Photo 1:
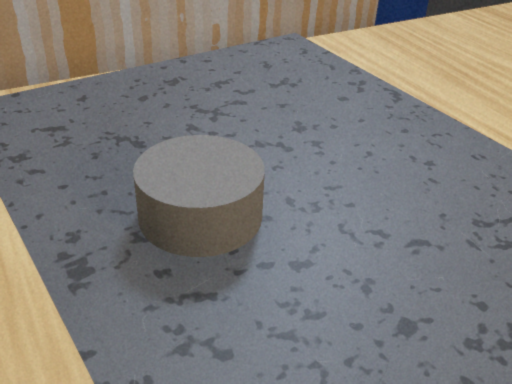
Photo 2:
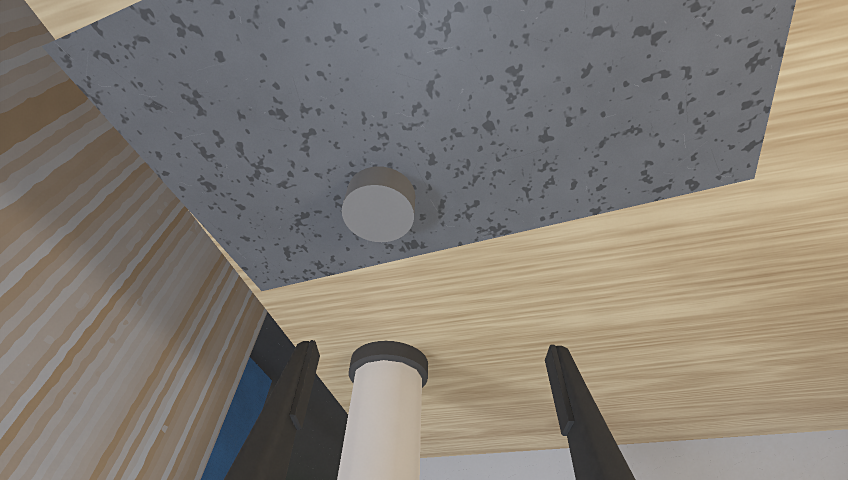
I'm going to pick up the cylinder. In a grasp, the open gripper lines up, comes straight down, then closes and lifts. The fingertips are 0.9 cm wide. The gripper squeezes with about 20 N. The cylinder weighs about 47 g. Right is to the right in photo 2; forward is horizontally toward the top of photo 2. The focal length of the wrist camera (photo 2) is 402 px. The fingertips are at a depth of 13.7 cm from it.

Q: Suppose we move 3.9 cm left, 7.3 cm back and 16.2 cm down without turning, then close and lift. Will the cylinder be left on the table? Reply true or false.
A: false

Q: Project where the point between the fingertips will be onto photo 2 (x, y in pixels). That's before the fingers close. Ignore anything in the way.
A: (382, 219)

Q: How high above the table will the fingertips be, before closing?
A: 1.4 cm
